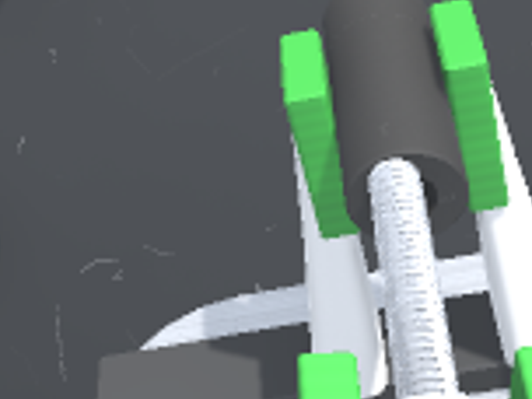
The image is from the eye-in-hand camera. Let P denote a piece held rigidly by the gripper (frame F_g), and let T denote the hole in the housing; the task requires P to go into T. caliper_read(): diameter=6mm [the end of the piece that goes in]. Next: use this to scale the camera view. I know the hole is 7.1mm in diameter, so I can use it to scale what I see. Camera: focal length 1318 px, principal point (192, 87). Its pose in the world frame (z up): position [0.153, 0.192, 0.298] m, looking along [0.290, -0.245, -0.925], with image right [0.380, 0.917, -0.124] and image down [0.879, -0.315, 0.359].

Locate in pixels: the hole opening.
(407, 199)
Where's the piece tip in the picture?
(394, 178)
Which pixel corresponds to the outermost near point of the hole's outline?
(403, 176)
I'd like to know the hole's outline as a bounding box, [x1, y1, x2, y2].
[376, 176, 438, 221]
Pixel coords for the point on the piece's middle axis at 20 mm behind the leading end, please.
(413, 303)
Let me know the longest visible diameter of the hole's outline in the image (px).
62
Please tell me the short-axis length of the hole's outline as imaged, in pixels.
45
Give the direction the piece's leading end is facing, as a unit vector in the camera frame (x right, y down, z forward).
[0.03, -0.58, 0.81]
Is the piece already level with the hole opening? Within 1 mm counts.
Yes
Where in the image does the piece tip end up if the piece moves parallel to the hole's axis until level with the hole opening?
(394, 177)
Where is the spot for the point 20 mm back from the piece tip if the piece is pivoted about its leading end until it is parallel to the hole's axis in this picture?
(416, 306)
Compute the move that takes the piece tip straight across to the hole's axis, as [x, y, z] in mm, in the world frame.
[3.7, 0.3, -1.1]
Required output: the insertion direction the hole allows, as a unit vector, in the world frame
[-0.29, 0.00, -0.96]
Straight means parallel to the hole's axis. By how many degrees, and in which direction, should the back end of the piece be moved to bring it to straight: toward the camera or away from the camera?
2°, away from the camera
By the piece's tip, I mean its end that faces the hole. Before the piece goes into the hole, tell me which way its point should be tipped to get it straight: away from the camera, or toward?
Toward
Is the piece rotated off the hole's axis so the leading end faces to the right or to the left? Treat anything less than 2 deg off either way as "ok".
ok
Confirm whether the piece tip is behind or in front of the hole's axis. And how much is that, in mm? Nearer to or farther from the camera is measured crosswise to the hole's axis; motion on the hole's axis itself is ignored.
4 mm in front
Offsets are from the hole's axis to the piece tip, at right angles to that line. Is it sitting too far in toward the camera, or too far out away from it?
Too far in toward the camera
